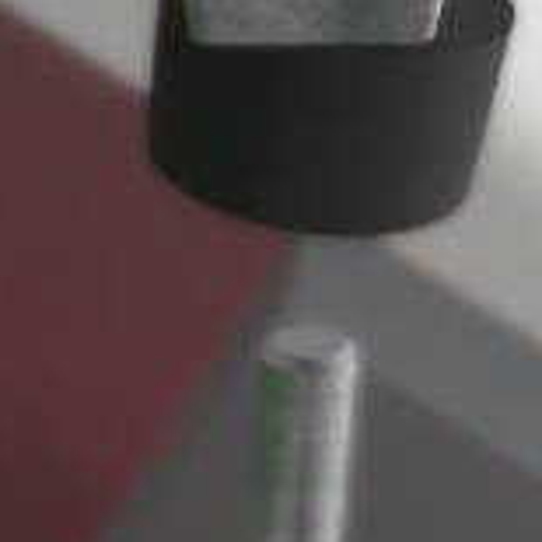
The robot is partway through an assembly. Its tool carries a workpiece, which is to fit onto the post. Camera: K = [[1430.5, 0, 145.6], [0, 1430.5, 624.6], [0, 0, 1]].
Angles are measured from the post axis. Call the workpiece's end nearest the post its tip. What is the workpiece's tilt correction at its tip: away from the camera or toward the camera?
The tip needs 4° toward the camera.
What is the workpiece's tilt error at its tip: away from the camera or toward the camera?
The tip is off by 4° away from the camera.
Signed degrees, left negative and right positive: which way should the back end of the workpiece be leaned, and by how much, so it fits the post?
-6°
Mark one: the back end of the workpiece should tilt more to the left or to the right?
left
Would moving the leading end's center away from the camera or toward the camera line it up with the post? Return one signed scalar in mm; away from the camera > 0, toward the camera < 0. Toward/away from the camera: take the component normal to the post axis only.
2
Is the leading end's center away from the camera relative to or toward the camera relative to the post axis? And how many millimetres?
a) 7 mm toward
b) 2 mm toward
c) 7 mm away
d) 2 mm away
b
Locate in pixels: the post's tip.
(309, 340)
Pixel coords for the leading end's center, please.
(306, 162)
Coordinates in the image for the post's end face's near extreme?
(308, 357)
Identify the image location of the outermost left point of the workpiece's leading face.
(143, 138)
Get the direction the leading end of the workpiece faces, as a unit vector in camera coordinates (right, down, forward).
[-0.10, 0.74, 0.67]
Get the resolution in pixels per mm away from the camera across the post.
8.1
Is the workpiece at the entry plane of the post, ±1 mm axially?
no
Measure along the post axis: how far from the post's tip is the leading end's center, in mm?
11 mm
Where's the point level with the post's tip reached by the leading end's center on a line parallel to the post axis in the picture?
(293, 358)
